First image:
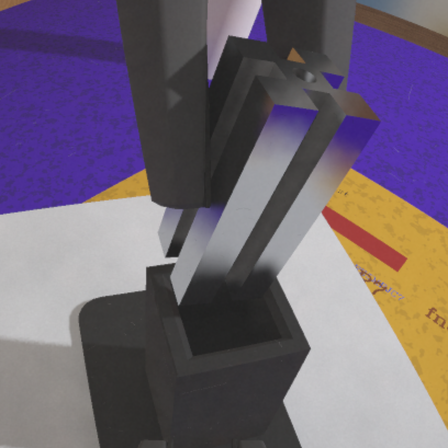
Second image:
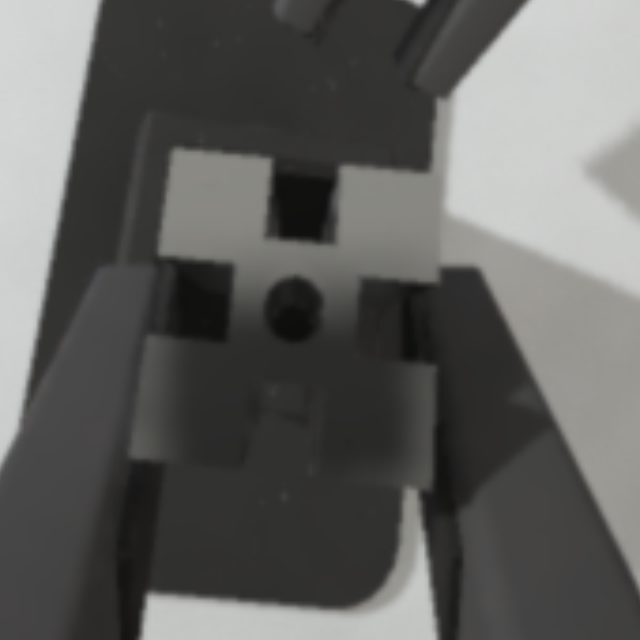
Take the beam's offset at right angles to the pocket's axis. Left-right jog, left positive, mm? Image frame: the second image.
3 mm
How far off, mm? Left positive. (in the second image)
-3 mm
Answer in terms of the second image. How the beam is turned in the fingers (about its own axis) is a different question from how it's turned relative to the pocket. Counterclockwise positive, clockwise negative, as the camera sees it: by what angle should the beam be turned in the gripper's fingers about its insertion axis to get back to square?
5°
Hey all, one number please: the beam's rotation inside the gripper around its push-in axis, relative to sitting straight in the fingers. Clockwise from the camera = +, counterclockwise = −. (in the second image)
5°
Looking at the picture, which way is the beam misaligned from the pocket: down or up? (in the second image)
Down
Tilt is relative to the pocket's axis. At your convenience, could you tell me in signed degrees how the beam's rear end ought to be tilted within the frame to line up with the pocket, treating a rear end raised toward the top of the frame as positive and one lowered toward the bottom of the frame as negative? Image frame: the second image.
-8°
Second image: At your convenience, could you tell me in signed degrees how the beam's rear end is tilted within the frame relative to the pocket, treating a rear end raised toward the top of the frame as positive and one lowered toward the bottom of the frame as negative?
+8°
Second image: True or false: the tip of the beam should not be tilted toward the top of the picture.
False
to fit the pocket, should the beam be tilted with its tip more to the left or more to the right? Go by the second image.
left
